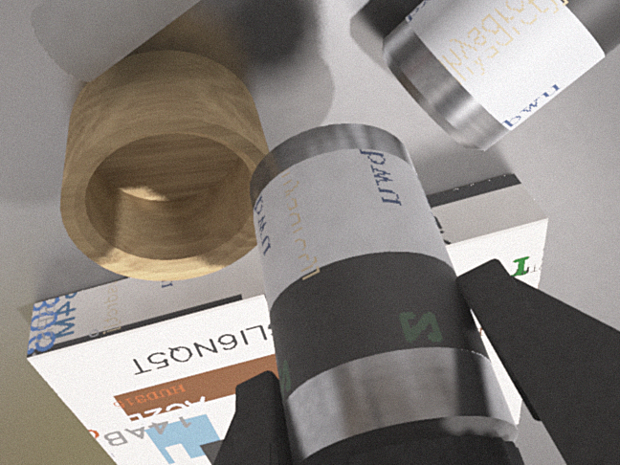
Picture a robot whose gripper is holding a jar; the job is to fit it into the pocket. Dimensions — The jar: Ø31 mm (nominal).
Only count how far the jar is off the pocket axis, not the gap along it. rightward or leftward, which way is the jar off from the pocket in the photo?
rightward
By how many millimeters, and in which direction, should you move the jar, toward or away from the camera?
3 mm away from the camera
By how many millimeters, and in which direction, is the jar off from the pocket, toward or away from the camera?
3 mm toward the camera
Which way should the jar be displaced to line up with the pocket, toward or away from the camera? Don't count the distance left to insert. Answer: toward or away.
away
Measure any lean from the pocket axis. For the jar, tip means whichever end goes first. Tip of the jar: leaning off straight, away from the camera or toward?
Toward
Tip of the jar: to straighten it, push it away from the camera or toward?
Away
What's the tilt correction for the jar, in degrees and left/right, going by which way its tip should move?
3° left
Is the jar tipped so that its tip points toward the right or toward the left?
Its tip points toward the right.
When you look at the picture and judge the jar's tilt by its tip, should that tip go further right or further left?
The tip should go further left.
